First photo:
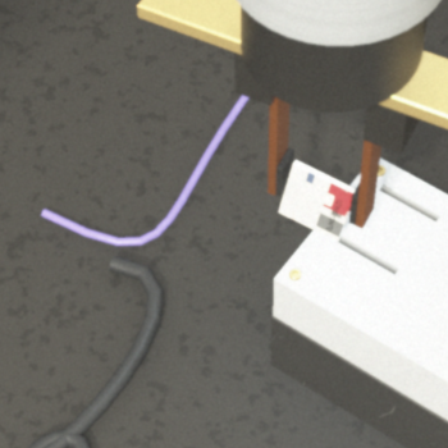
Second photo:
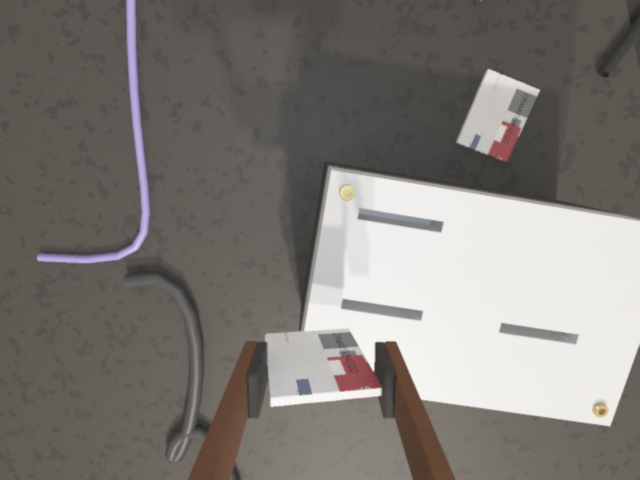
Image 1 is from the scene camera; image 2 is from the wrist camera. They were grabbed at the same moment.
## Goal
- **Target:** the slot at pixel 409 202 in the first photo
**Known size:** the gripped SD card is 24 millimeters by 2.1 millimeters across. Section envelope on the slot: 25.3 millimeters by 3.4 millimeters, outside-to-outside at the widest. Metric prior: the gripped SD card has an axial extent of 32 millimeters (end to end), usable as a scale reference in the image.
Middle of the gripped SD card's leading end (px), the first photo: (309, 224)
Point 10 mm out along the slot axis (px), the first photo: (412, 187)
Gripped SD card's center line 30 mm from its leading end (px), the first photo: (324, 180)
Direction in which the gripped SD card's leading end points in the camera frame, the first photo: [-0.12, 0.43, 0.90]
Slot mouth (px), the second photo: (400, 220)
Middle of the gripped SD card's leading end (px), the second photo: (307, 334)
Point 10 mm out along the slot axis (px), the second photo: (408, 226)
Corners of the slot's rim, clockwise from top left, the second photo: (359, 207), (444, 221), (441, 232), (357, 219)
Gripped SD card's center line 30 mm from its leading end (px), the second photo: (326, 391)
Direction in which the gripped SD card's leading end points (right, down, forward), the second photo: [-0.16, -0.19, 0.97]
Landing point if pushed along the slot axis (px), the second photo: (308, 320)
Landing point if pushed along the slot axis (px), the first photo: (308, 239)
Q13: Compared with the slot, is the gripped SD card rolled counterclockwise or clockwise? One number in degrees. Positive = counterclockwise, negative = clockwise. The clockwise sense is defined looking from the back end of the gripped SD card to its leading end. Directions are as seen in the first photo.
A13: 9
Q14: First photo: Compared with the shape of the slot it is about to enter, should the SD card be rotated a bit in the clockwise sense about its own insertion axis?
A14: Yes
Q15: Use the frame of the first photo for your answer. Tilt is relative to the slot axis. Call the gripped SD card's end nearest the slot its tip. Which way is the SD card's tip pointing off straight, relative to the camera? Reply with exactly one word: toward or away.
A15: away
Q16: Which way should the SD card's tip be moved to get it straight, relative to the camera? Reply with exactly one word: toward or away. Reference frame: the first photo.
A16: toward
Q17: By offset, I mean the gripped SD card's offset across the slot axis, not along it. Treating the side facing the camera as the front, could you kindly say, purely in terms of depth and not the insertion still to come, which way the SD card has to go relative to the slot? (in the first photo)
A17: Toward the back
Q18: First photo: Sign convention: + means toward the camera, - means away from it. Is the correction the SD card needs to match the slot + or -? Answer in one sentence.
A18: The correction is -.
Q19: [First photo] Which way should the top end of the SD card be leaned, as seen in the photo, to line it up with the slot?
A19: Left
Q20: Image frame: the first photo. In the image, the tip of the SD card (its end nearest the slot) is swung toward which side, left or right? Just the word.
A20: left
